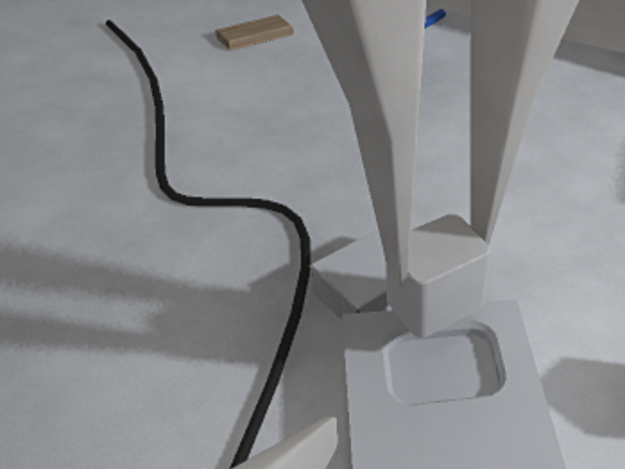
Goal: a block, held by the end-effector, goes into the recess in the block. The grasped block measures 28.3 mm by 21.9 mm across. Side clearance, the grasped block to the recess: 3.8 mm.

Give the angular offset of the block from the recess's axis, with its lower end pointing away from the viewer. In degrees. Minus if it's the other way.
3

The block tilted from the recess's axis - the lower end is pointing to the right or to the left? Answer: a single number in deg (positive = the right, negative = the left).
0

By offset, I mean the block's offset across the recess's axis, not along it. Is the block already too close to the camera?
No

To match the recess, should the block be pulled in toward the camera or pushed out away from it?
Pulled in

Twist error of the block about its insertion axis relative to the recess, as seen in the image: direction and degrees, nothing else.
counterclockwise 26°

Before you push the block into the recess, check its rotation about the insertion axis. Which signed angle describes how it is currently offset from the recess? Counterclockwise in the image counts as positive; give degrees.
+26°

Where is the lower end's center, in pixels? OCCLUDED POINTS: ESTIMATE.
(435, 302)

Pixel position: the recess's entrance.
(443, 360)

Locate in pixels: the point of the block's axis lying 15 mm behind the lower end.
(436, 273)

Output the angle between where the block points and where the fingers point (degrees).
4

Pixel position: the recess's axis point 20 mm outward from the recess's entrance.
(446, 321)

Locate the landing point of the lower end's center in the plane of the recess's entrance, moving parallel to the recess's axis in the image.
(435, 322)

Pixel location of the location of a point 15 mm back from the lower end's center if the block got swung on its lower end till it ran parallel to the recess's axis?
(436, 271)
